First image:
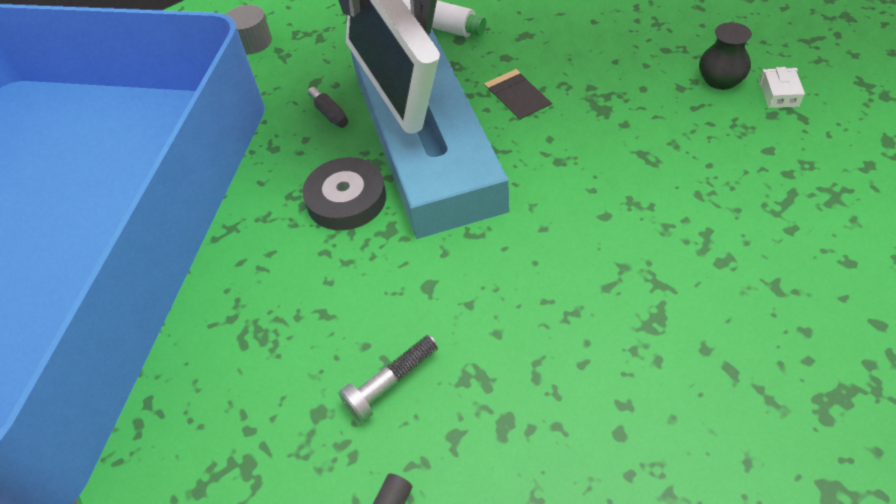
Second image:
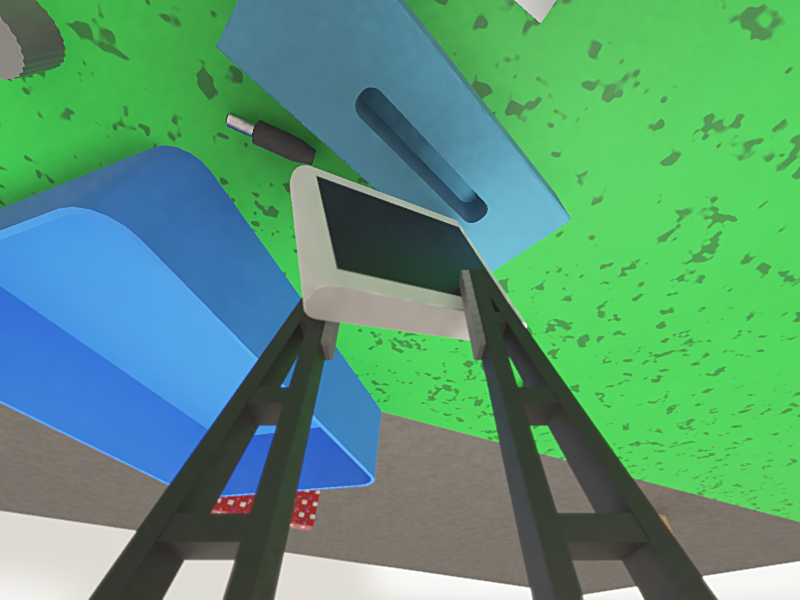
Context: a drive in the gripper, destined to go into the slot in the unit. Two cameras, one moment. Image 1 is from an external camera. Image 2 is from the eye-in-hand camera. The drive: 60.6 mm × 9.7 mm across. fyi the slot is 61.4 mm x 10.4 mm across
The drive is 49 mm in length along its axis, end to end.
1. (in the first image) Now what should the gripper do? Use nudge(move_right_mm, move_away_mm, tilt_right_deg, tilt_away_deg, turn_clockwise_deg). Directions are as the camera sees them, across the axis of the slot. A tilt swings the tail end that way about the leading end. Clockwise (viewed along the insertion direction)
nudge(14.9, -2.6, -12, 14, 15)
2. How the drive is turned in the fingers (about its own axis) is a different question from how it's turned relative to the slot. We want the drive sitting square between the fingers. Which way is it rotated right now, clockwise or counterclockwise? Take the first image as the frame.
Right now it's rotated clockwise, by 30°.
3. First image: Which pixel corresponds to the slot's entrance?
(420, 113)
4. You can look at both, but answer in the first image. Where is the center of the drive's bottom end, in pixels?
(383, 82)
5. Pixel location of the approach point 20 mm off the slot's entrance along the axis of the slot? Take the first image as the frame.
(416, 81)
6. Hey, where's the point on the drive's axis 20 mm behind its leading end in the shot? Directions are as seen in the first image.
(387, 53)
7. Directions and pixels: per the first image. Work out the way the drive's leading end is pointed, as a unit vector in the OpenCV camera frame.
[-0.17, 0.43, 0.89]
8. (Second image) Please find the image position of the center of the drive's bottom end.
(385, 208)
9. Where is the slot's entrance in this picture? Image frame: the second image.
(427, 163)
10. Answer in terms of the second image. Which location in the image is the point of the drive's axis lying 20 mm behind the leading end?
(401, 246)
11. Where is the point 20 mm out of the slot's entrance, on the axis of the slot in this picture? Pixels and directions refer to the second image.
(427, 189)
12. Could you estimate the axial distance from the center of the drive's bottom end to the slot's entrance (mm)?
20.1
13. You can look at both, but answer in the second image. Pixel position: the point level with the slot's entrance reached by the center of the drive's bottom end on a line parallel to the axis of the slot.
(389, 181)
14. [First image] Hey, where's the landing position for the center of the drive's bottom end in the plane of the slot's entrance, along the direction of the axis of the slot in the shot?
(389, 115)
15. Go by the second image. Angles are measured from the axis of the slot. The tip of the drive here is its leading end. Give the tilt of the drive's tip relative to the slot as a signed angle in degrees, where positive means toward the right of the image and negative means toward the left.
-19°
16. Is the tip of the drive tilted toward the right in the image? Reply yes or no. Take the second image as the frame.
no
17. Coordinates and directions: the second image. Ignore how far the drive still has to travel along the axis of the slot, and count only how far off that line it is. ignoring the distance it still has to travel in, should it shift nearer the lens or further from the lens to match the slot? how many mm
nearer the lens, 7.9 mm
